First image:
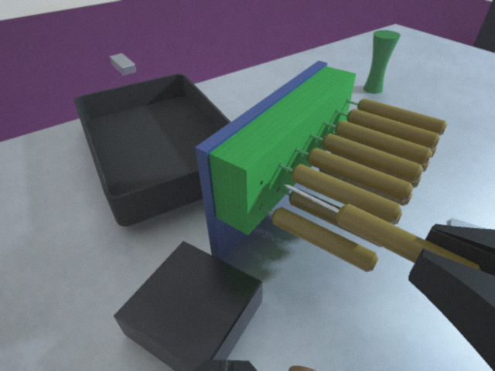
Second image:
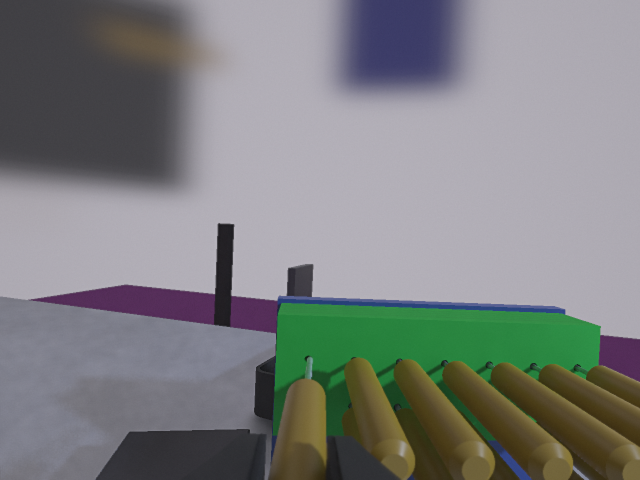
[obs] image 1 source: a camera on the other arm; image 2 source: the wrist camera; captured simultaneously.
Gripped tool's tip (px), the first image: (284, 184)
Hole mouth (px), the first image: (261, 183)
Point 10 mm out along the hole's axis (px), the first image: (278, 190)
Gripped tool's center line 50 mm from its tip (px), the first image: (387, 235)
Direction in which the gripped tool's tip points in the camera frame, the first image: [-0.78, -0.41, 0.47]
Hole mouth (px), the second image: (308, 359)
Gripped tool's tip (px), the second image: (310, 356)
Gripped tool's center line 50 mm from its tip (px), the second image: (301, 440)
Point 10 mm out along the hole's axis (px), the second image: (308, 369)
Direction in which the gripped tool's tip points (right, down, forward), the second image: [0.01, -0.02, 1.00]
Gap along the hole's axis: 1.3 cm
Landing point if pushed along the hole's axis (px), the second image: (309, 345)
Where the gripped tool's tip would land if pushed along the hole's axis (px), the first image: (261, 174)
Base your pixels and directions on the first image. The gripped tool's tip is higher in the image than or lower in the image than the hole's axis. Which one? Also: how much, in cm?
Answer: Higher, 0.4 cm
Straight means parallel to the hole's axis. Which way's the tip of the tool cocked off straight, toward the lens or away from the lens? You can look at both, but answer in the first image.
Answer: Away
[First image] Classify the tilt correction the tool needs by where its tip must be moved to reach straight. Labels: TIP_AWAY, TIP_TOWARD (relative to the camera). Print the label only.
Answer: TIP_TOWARD
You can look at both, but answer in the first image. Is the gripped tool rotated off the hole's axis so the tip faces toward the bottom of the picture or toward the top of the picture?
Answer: Up
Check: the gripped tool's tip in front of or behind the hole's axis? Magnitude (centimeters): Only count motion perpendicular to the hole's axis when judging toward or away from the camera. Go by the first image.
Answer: In front, 0.4 cm
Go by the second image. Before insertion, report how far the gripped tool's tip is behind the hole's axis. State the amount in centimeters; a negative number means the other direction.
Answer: -0.5
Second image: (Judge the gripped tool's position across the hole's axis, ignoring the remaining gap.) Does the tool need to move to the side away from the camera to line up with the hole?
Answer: Yes
